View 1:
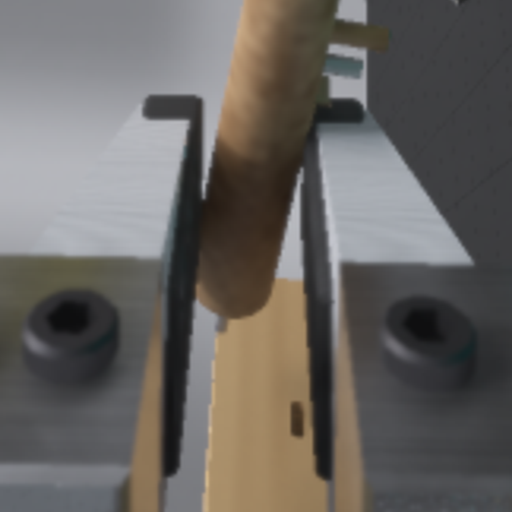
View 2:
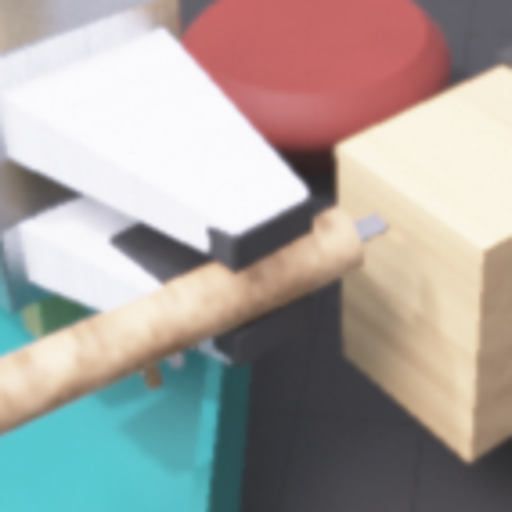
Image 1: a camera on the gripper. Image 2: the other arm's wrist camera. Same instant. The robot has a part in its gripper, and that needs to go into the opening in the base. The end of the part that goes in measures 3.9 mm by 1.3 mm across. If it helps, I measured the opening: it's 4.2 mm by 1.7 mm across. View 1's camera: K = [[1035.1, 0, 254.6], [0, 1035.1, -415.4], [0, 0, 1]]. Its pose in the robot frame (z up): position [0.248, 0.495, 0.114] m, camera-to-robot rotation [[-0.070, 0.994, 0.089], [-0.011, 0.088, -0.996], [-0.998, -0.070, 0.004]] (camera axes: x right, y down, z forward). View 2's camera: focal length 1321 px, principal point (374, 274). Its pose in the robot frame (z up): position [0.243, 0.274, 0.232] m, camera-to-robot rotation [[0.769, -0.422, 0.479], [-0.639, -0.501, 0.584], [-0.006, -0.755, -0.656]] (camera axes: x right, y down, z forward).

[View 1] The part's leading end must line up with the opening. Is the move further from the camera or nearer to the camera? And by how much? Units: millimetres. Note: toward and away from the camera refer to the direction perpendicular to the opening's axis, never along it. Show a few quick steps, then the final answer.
View 1: leading end at (222, 317), opening at (298, 419)
View 2: leading end at (382, 222), opening at (393, 233)
Let g be the gap along the axis, d the offset away from view 1's camera, and s the offset to the right in view 1
s ≈ -9.0 mm
In view 1 it looks 7.6 mm out along the axis: 0.72 g + 0.69 d + 0.03 s = 7.6
In view 2 it looks 0.7 mm out along the axis: 0.86 g - 0.32 d + 0.39 s = 0.7
Solving: g = 6.6 mm, d = 4.5 mm
Final answer: 4.5 mm nearer
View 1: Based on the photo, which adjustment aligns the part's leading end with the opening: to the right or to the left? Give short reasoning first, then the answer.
Leading end at (222, 317), opening at (298, 419)
Gap along the axis ≈ 6.5 mm
Pushed straight in, it lands at (218, 371)
Its miss has a component of 83.4 px to the left
Scale that way ≈ 9.29 px/mm
Offset = 83.4 / 9.29 = 9.0 mm
Final answer: right
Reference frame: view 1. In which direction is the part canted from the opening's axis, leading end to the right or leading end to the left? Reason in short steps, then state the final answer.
Leading end at (222, 317)
30 mm back along its center line: (271, 92)
If it were straight, that would be at (240, 57)
The difference has a component of 34.2 px to the right
At about 9.54 px/mm, that's 34.2 / 9.54 = 3.6 mm
Its rear end leans asin(3.6 / 30) = 7° that way, so its leading end points to the left
Final answer: left
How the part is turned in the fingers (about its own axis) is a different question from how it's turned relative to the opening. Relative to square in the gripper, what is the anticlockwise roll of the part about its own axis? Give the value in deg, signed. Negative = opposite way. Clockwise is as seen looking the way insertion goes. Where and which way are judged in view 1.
-1
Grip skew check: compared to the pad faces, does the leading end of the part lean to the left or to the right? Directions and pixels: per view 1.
left
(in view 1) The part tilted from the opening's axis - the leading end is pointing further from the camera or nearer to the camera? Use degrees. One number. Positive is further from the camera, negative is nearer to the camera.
10
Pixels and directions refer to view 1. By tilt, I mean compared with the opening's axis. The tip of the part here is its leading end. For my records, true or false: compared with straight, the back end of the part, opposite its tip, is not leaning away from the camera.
True
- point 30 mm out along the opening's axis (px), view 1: (319, 150)
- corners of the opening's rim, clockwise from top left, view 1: (289, 401), (305, 402), (306, 437), (290, 436)
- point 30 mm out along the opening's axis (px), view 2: (233, 318)
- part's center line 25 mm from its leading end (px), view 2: (227, 293)
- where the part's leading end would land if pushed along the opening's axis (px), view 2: (415, 204)
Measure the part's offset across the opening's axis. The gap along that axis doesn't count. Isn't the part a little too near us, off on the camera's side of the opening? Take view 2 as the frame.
Yes
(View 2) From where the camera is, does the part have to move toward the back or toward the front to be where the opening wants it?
back
